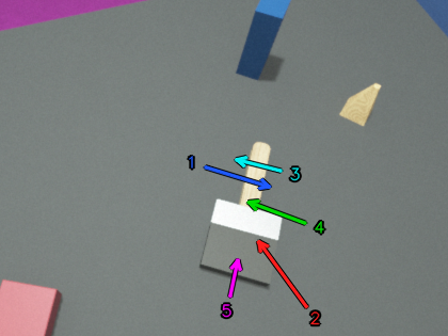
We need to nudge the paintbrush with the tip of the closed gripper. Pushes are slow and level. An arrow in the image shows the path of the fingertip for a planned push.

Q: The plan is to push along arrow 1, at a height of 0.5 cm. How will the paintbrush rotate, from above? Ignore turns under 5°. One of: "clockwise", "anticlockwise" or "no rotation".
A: clockwise
